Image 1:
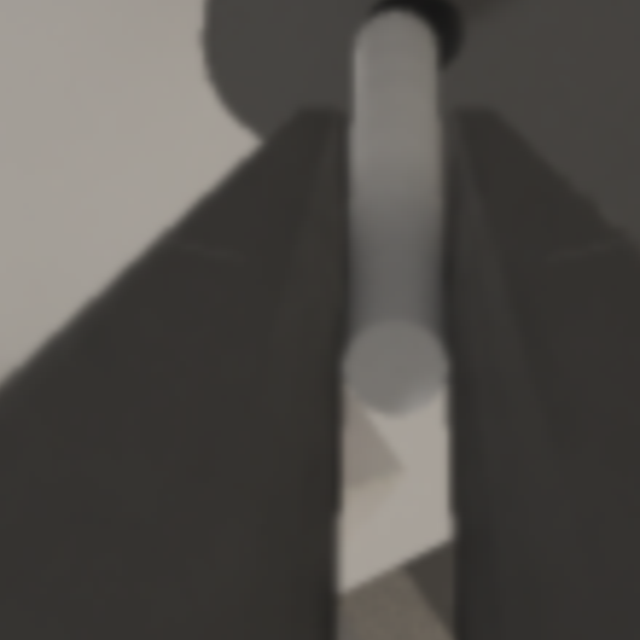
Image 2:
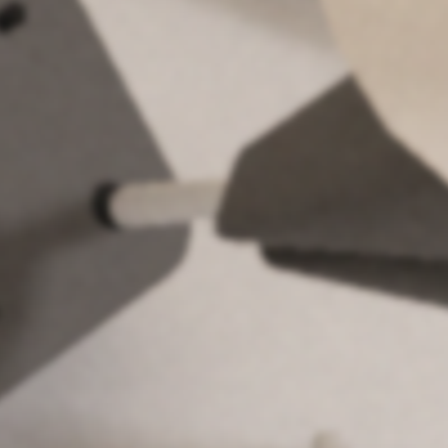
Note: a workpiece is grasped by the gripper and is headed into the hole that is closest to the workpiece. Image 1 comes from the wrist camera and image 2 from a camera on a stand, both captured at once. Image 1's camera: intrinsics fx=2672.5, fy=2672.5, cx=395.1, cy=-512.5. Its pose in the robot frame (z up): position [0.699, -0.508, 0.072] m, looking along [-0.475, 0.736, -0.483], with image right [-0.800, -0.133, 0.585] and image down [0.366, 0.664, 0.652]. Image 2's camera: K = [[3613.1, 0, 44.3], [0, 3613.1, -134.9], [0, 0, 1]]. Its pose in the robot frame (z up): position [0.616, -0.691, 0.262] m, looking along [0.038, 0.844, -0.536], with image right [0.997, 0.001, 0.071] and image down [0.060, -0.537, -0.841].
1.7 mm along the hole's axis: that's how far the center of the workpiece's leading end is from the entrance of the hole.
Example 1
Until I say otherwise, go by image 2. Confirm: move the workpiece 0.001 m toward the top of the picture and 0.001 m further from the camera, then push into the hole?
Not yet. That move goes the wrong way. Tilt the workpiece's tail end 8 degrees toward the top of the picture and 6 degrees further from the camera, pivoting on its leading end. Shift the workpiece 0.001 m toward the top of the picture and 0.001 m nearer to the camera. Then push it straight in.
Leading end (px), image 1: (395, 50)
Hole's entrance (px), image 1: (415, 32)
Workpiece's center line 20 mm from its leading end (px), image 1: (395, 215)
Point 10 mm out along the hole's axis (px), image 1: (419, 137)
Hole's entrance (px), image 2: (110, 206)
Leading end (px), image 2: (128, 206)
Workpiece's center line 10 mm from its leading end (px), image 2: (184, 200)
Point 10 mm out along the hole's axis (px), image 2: (168, 185)
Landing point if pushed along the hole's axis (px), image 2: (118, 210)
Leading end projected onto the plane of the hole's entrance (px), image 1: (395, 33)
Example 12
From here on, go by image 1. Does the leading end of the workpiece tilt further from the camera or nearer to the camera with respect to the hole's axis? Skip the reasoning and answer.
Further
